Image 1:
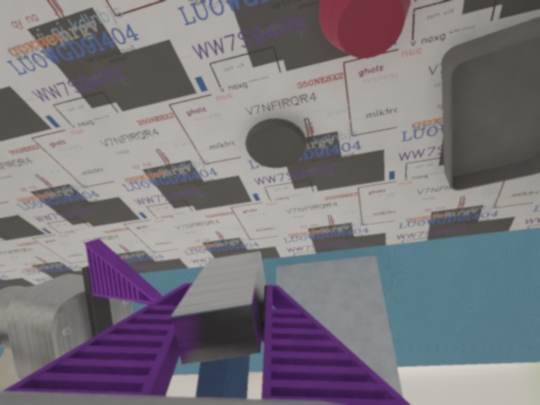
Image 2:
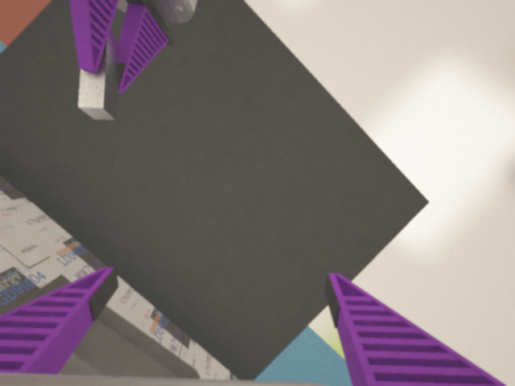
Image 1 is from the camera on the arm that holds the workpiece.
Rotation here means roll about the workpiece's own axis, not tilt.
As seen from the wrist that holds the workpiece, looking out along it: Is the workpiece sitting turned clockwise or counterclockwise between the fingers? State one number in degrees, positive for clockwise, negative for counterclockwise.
-11
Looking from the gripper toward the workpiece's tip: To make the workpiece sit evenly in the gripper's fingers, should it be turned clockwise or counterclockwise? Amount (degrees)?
clockwise, 11 degrees
